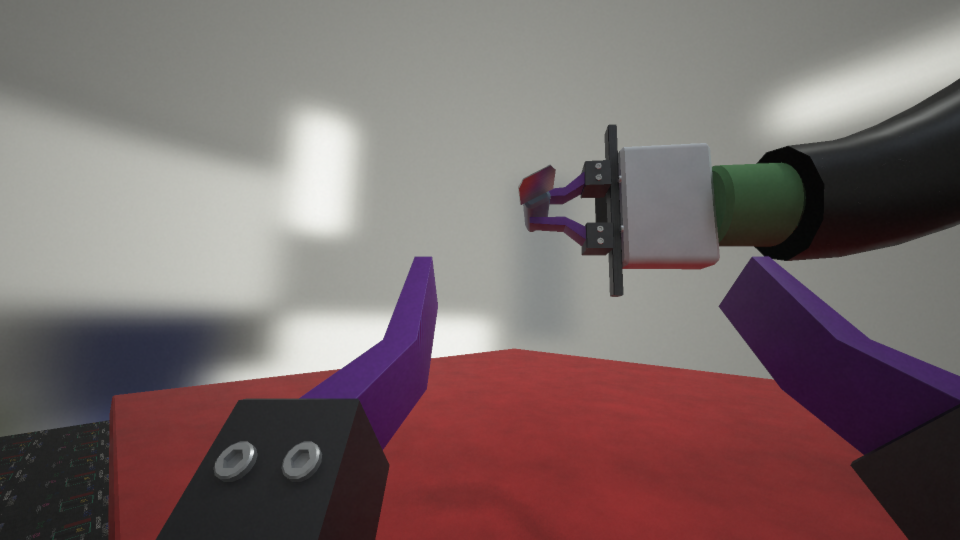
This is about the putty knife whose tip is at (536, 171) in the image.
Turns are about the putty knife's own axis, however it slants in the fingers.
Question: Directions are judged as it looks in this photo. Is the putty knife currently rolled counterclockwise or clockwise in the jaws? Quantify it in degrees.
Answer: counterclockwise, 27.2°

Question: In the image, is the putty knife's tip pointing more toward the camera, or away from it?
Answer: toward

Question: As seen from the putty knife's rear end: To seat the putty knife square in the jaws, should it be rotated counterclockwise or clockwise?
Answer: counterclockwise
